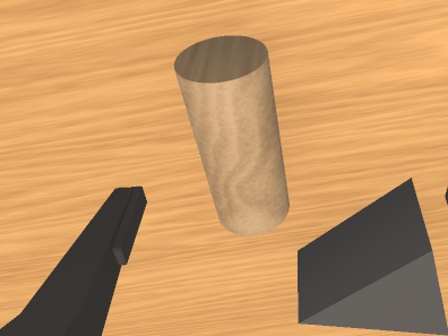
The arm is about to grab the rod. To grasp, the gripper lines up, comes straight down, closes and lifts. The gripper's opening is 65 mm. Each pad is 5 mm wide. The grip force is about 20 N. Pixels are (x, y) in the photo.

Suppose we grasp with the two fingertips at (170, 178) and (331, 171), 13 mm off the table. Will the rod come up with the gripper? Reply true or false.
true
